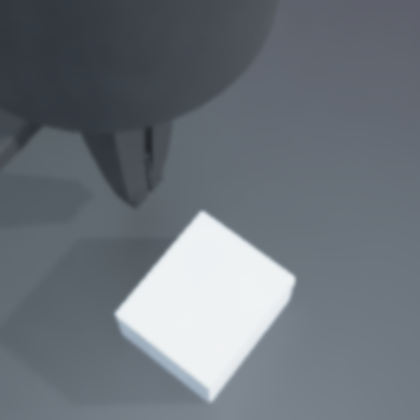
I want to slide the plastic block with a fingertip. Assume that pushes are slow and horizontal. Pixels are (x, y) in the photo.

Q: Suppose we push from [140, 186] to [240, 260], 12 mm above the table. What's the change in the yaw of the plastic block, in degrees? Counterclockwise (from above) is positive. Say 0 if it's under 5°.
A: -32
